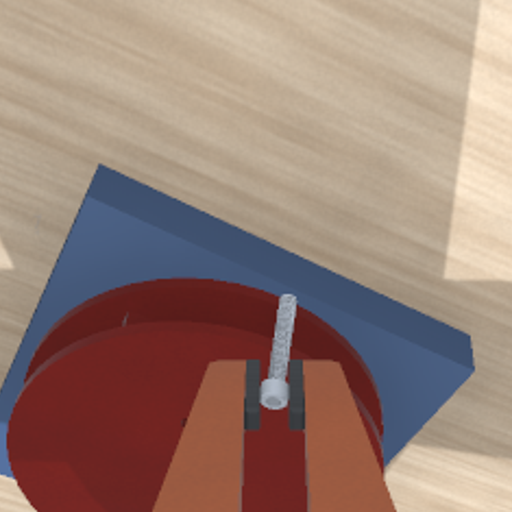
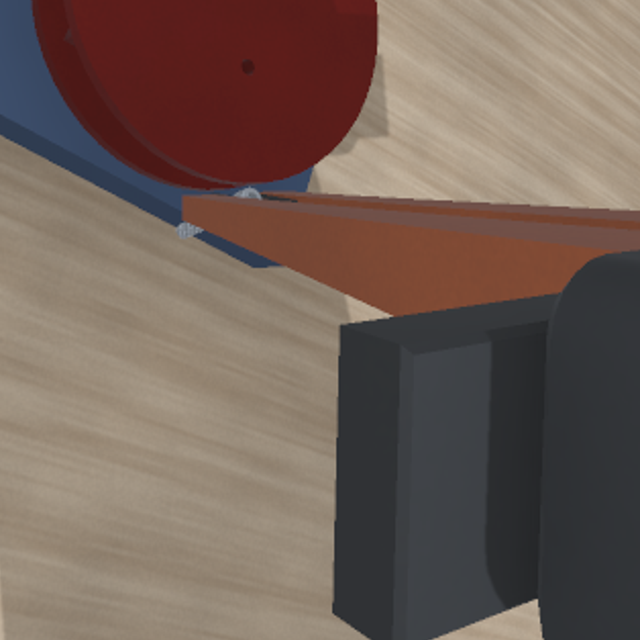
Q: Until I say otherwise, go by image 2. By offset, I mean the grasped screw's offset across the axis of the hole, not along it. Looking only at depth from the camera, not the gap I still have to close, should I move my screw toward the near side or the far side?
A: Toward the far side.

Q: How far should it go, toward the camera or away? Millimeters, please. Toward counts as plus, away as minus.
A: -24.7 mm

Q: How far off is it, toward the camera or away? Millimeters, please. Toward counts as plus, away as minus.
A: +24.7 mm

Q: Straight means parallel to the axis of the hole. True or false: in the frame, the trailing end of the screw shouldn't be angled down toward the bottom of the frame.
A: False

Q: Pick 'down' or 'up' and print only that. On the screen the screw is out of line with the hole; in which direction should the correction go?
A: up

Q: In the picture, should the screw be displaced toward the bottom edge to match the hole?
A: No

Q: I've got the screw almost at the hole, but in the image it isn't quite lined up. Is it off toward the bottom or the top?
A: bottom
